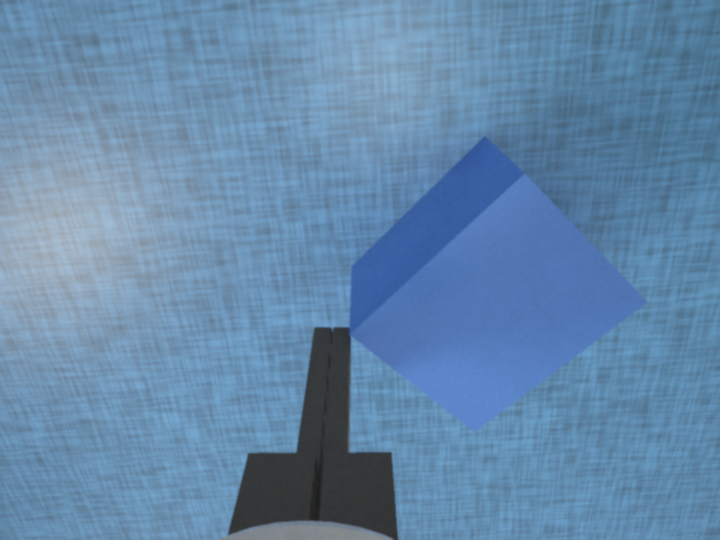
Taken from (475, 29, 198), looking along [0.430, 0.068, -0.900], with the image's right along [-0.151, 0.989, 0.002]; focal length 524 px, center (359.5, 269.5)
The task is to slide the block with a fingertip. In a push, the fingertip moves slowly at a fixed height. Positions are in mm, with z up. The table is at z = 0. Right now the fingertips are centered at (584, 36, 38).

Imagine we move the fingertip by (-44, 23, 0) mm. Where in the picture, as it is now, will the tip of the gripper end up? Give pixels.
(417, 245)

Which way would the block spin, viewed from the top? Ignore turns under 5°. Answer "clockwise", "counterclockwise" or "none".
clockwise

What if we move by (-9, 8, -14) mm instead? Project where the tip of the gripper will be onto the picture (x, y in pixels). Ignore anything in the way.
(358, 309)

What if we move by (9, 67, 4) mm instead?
(506, 393)

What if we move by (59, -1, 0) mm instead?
(312, 463)

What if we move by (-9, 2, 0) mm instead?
(340, 325)
